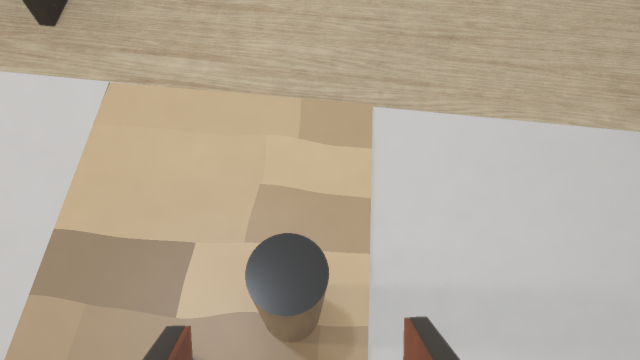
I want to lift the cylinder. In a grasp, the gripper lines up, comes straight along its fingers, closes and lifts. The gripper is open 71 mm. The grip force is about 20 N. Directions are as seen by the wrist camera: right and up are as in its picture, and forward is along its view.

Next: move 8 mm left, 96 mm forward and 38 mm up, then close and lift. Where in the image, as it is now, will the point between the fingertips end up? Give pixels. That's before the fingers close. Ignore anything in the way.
(294, 216)

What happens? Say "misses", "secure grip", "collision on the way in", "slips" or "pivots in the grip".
slips

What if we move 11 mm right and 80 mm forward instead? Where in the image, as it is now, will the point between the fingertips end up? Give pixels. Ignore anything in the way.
(328, 290)

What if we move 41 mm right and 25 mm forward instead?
(405, 326)

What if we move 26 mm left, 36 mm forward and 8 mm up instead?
(242, 299)

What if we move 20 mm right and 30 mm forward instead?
(351, 322)

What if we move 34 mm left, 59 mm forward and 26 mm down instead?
(235, 355)
